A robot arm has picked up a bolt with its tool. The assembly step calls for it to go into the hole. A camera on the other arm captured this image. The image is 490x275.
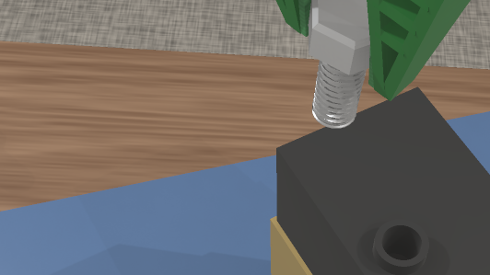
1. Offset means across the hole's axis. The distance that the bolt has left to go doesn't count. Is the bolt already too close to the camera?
No

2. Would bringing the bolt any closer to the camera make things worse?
No

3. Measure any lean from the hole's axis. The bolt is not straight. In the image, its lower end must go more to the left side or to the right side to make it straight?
right

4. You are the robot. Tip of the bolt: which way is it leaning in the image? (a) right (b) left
b

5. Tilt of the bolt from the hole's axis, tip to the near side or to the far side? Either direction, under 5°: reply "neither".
neither

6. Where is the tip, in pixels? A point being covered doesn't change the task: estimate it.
(333, 112)

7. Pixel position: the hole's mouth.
(401, 242)

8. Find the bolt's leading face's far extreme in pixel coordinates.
(336, 96)

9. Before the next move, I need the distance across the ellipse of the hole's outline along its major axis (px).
41

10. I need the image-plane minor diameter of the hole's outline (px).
34

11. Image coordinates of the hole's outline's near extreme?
(399, 259)

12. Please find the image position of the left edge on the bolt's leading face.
(312, 107)

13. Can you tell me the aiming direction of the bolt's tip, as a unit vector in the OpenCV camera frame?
[-0.17, 0.52, 0.84]

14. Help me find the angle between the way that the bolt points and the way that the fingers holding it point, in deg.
11

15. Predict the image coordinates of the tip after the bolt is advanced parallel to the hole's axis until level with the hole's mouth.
(325, 202)
